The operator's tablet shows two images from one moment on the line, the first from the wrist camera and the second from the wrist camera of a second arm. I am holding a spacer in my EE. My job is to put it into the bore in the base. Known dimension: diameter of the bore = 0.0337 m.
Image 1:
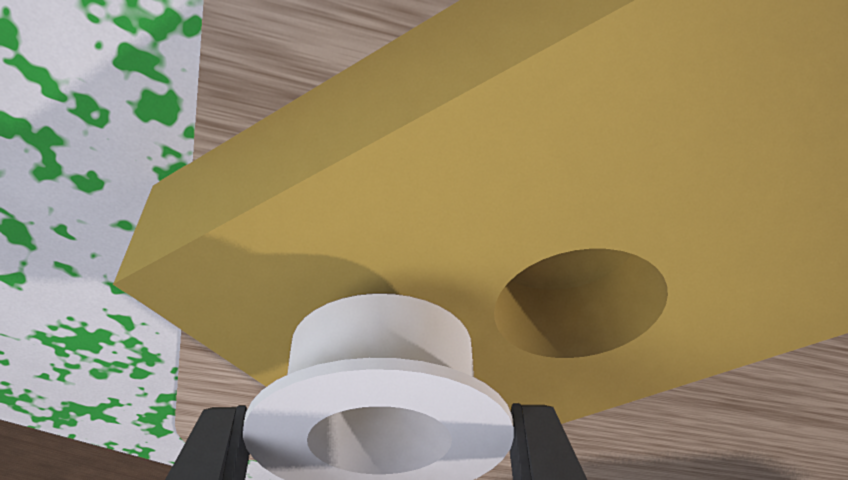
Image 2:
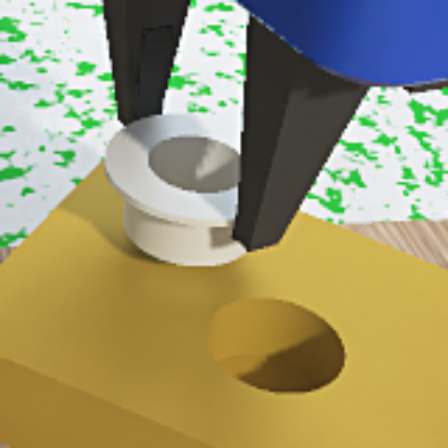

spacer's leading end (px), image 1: [382, 350]
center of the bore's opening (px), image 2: [276, 343]

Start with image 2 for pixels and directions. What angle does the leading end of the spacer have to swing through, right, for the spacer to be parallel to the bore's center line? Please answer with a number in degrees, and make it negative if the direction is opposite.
-1
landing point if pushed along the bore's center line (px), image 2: [184, 250]
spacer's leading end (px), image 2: [189, 224]
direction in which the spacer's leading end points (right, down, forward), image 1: [-0.02, -0.73, 0.69]
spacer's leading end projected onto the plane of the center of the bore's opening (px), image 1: [383, 313]
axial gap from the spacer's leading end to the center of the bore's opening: 8.6 mm
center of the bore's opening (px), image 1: [579, 308]
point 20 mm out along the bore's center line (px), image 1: [600, 397]

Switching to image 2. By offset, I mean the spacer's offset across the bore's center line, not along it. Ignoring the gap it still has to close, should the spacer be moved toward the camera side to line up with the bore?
Yes

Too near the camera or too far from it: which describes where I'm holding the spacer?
Too far from it.
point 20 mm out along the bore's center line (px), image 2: [292, 279]
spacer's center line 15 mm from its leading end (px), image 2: [196, 175]
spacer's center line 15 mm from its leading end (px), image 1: [380, 423]
